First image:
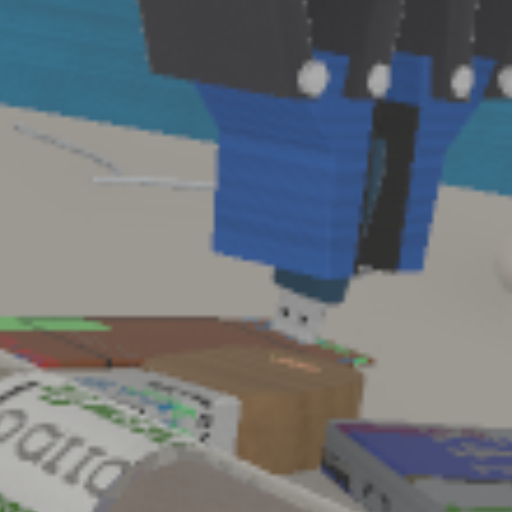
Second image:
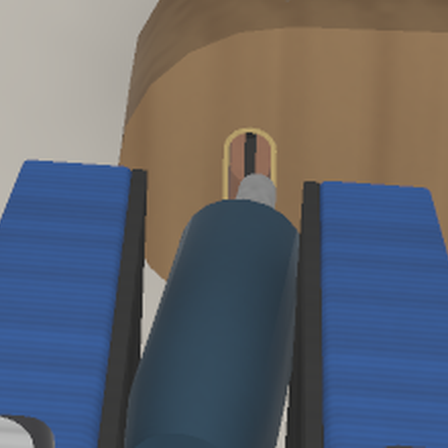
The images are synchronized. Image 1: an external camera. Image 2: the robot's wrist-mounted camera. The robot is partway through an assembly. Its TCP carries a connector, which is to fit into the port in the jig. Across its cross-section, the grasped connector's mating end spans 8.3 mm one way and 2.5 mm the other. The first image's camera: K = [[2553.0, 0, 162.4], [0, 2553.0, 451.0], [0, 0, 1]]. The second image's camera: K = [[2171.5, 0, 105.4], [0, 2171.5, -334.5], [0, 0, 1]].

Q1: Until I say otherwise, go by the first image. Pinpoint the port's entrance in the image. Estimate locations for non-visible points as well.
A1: (294, 363)
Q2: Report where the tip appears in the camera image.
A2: (292, 336)
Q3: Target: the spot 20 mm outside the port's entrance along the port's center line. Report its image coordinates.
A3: (312, 233)
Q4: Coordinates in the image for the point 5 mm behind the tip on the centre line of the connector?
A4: (302, 305)
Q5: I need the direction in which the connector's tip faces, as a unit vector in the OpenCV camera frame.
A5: [-0.29, 0.93, 0.22]
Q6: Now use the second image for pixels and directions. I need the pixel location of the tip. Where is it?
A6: (255, 228)
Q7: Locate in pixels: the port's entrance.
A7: (249, 186)
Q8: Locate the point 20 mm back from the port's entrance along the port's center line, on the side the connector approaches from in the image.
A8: (242, 374)
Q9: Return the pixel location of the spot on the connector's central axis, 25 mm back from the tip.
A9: (200, 435)
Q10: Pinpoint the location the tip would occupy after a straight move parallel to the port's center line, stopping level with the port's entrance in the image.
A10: (256, 193)
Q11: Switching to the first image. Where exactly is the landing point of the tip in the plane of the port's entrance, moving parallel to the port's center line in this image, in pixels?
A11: (289, 363)
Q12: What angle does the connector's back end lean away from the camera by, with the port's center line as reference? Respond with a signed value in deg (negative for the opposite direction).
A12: 1
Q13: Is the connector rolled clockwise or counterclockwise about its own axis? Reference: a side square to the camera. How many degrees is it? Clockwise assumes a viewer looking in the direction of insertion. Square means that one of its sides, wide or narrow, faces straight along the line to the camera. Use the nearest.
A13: Can't tell exactly from this view: somewhere between 39 degrees clockwise and 1 degree counterclockwise. A closer look or another angle would help.
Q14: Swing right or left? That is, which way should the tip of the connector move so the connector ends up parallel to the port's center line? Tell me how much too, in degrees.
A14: right, 10 degrees
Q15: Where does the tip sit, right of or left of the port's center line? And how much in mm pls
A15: left, 1 mm
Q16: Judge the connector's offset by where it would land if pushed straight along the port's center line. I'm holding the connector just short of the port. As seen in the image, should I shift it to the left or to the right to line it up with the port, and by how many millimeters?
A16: To the right, 1 mm
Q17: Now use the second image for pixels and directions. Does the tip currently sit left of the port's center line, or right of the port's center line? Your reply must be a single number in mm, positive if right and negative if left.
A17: 1
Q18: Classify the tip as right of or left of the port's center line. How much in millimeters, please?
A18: right, 1 mm
